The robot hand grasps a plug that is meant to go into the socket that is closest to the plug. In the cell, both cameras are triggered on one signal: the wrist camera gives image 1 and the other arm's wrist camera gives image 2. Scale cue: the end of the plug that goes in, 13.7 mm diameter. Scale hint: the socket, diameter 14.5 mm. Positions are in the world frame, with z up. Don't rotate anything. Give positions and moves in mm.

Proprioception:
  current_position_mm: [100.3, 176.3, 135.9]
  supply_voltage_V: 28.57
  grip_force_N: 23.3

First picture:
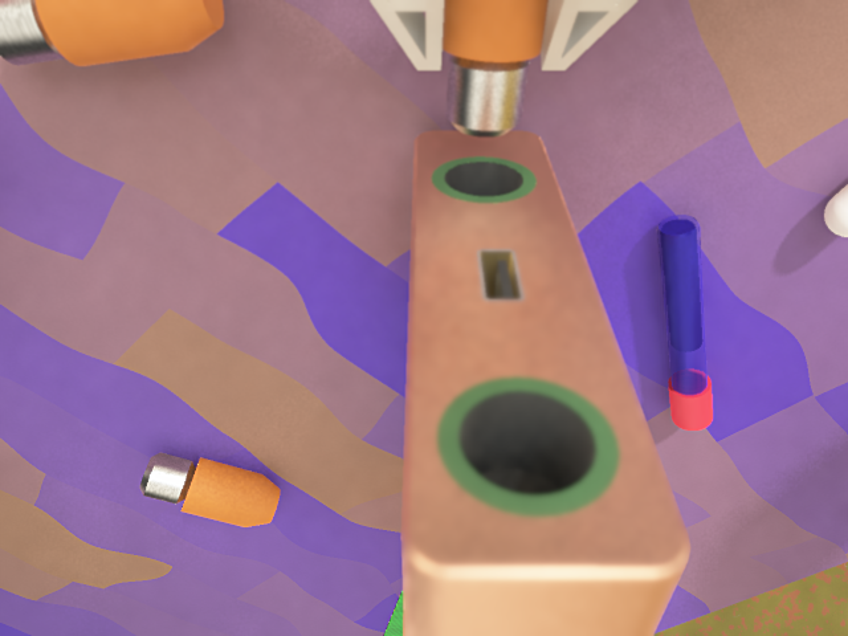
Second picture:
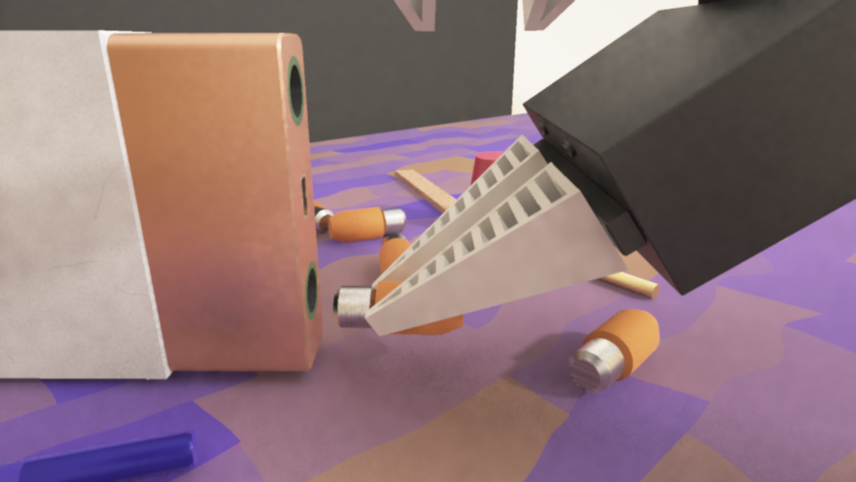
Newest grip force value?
23.3 N
